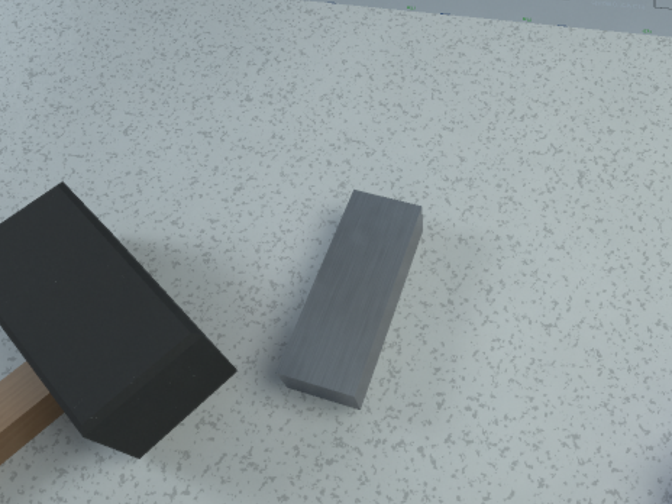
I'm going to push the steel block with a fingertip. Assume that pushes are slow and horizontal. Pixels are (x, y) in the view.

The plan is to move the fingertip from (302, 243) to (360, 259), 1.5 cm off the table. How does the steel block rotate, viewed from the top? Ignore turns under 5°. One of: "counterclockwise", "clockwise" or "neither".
clockwise

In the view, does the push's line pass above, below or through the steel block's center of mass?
Above it

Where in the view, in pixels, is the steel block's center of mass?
(356, 294)
